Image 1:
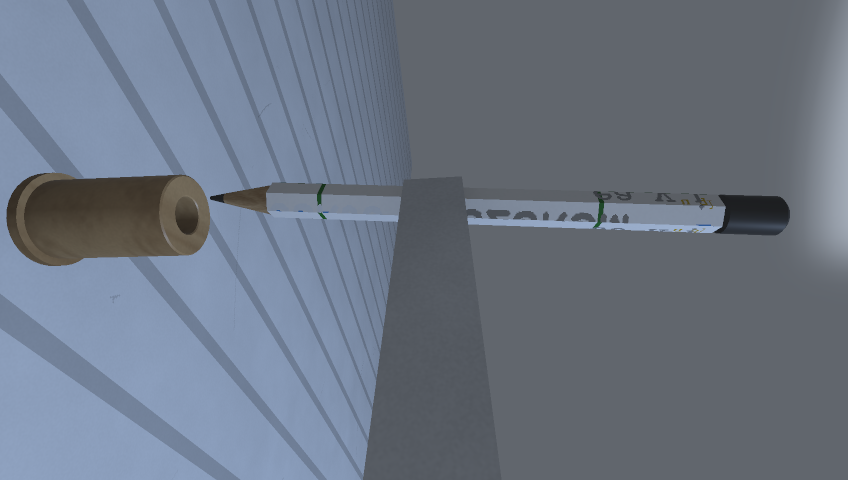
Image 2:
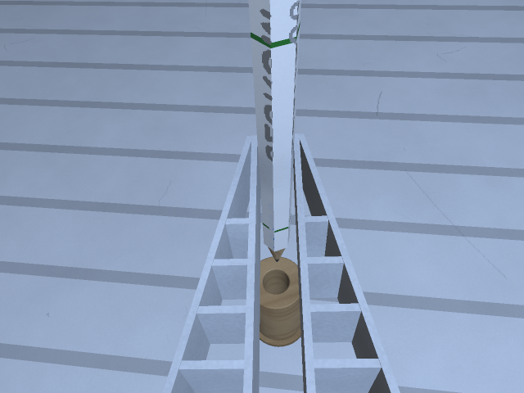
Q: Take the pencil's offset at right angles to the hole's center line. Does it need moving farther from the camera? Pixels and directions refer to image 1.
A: No.
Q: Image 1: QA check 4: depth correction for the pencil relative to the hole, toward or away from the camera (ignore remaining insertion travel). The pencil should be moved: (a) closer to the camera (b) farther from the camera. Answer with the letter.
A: a
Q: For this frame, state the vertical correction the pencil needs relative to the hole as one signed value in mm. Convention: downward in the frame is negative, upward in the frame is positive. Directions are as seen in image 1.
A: -4.6 mm
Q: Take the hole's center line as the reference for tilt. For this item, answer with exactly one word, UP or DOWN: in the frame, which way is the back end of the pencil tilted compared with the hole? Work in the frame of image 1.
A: DOWN
